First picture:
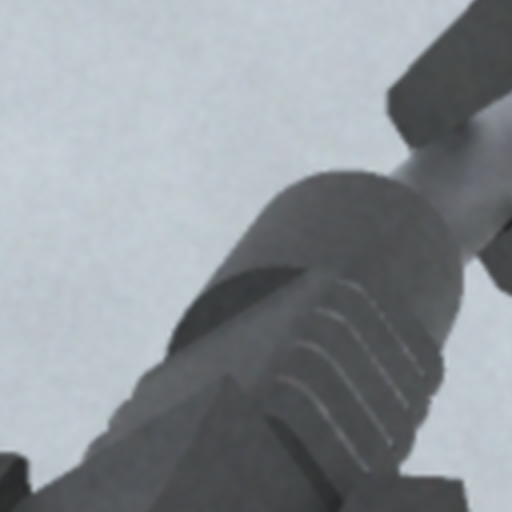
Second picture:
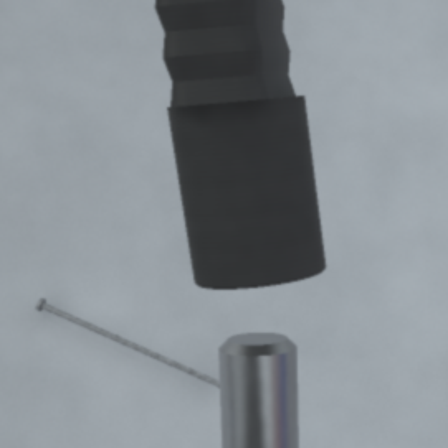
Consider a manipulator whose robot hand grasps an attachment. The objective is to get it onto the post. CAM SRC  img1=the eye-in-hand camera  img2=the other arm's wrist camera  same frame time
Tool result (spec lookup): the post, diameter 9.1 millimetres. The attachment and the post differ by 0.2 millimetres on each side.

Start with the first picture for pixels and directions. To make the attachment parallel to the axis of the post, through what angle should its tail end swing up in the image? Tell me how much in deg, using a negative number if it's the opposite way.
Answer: 4
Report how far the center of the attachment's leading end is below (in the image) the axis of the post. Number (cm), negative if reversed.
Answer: -0.15
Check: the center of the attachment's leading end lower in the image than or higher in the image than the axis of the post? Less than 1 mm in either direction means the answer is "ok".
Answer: higher
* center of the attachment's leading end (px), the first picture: [353, 274]
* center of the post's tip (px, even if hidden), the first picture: [377, 266]
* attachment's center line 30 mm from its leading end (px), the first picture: [246, 453]
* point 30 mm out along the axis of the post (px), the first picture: [237, 399]
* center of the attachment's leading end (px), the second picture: [261, 276]
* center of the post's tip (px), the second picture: [257, 338]
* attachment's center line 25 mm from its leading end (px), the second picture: [230, 54]
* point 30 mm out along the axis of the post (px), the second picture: [250, 78]
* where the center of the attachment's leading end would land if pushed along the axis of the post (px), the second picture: [263, 341]
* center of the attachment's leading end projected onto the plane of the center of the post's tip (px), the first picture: [385, 246]
